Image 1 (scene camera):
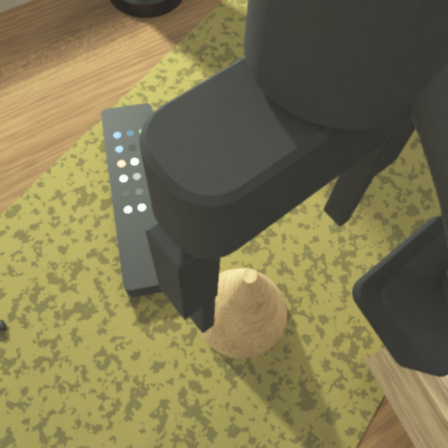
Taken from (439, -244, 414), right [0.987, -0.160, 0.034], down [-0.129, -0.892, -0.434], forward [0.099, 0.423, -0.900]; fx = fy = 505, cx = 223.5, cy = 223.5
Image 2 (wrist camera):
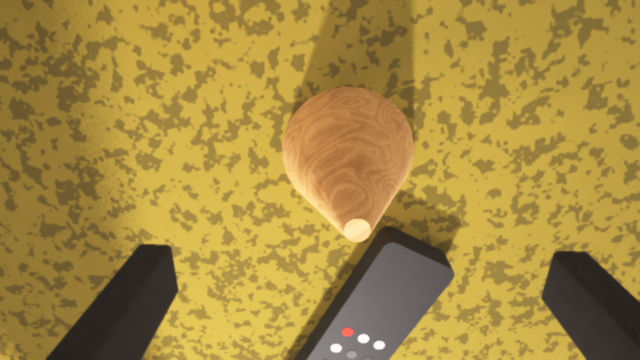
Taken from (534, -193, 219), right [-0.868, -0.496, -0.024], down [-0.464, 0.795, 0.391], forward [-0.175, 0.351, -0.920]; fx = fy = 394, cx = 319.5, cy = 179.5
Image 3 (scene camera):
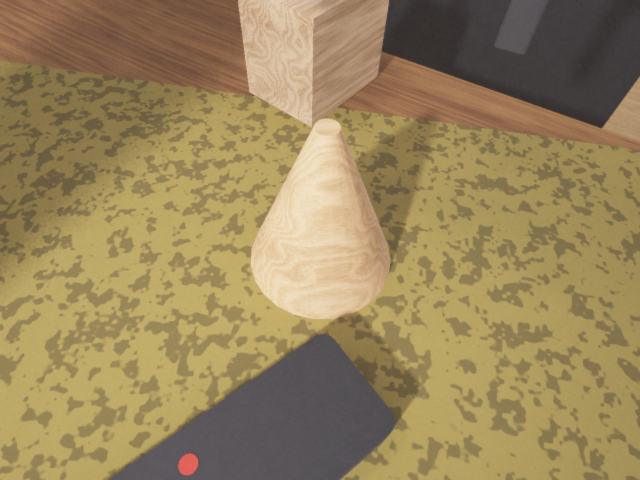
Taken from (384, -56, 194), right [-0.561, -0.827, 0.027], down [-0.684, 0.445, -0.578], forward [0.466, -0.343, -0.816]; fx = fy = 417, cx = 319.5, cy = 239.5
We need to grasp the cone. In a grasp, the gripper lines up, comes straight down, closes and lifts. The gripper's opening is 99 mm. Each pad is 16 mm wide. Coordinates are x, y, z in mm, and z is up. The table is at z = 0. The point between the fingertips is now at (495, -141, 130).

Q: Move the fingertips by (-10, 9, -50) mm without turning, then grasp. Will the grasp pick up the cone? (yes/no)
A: yes

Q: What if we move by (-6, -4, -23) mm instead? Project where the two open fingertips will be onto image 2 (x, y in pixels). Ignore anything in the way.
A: (226, 221) and (531, 226)

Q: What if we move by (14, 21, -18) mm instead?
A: (132, 262) and (435, 267)

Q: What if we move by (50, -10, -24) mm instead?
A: (62, 123) and (393, 127)
